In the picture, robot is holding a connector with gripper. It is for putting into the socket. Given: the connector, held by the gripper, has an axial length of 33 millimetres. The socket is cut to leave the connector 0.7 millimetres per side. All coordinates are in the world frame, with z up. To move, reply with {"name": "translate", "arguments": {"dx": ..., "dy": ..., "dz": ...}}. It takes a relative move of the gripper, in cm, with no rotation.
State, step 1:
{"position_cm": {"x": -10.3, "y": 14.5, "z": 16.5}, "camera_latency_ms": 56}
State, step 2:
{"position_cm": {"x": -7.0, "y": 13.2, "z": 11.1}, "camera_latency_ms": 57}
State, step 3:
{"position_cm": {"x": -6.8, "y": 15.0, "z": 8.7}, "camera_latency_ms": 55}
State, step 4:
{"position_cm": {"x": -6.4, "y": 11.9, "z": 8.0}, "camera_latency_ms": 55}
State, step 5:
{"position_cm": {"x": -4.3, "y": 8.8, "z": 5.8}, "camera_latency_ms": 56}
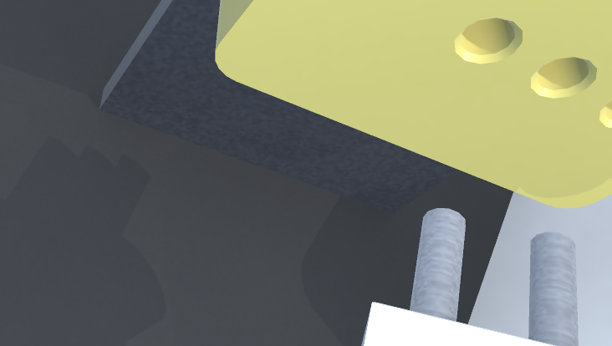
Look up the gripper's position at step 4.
{"x": -6.4, "y": 11.9, "z": 8.0}
